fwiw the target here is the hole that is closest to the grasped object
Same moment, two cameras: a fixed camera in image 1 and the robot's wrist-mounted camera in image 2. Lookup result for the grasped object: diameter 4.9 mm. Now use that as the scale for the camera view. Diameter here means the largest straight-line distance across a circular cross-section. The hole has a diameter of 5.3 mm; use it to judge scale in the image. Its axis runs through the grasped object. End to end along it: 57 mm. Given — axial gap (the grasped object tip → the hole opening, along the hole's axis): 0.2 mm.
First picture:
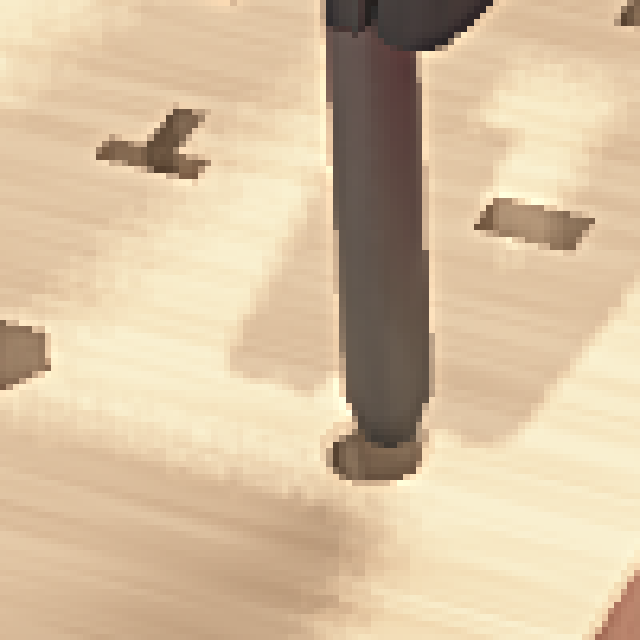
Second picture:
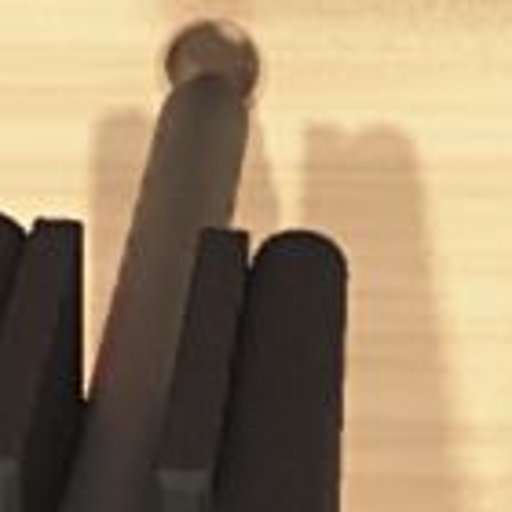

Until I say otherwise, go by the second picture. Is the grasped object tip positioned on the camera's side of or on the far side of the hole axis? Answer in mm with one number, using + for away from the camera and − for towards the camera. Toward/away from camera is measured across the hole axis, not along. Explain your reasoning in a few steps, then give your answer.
The second picture: tip at (209, 98), hole at (211, 70)
The first picture: tip at (389, 430), hole at (375, 448)
Let g be the gap along the axis, d the offset away from the second picture's camera, and s the offset to the right in the second picture
s ≈ 0.2 mm
In the second picture it looks 1.5 mm out along the axis: 0.42 g + 0.91 d = 1.5
In the first picture it looks 1.0 mm out along the axis: 0.79 g + 0.47 d + 0.39 s = 1.0
Solving: g = 0.3 mm, d = 1.5 mm
So: 1.5

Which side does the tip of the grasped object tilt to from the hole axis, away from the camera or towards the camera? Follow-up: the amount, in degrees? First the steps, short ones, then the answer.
If it were straight, the grasped object would be seen about 25° from end-on
It's seen about 25° from end-on
Its rear end leans 25 - 25 = 0°
So: 0 degrees
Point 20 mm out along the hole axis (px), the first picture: (362, 151)
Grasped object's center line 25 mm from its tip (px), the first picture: (372, 53)
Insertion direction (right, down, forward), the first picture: [-0.03, 0.78, 0.62]
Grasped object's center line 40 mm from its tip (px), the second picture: (118, 509)
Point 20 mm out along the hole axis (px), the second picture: (170, 240)
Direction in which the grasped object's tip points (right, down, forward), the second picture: [0.08, -0.28, 0.96]
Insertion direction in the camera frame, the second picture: [0.08, -0.28, 0.96]
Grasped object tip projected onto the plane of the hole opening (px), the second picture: (209, 96)
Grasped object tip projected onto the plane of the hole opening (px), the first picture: (389, 433)

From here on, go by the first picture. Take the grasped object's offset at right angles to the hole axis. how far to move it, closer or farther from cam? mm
closer, 1.4 mm
